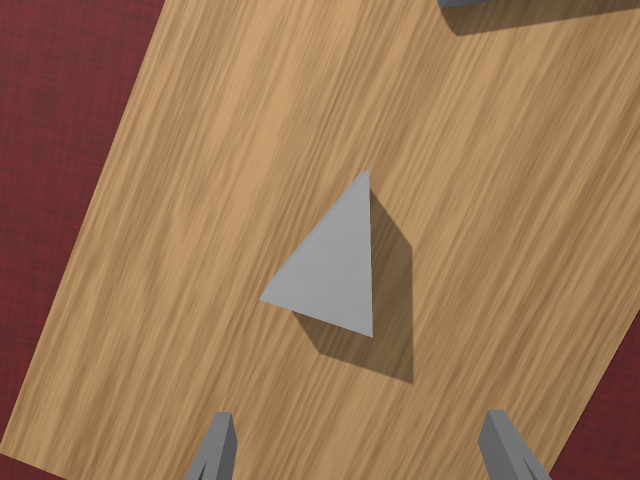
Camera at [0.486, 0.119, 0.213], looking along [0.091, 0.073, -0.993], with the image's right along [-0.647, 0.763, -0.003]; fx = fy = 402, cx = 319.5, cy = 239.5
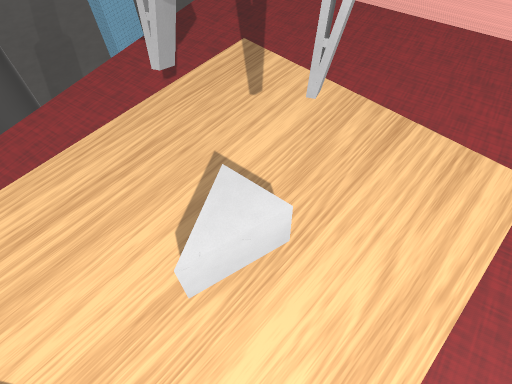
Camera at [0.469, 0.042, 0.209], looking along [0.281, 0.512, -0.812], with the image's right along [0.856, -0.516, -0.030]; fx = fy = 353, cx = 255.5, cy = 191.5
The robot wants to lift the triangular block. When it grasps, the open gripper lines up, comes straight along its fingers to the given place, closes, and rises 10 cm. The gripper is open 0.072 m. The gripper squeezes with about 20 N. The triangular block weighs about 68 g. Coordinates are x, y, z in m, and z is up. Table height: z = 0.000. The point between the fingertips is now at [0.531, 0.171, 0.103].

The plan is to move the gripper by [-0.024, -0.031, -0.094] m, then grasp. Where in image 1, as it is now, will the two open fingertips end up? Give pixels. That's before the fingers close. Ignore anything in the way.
[256, 251] and [397, 249]

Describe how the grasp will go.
It's held firmly, and lifts cleanly.
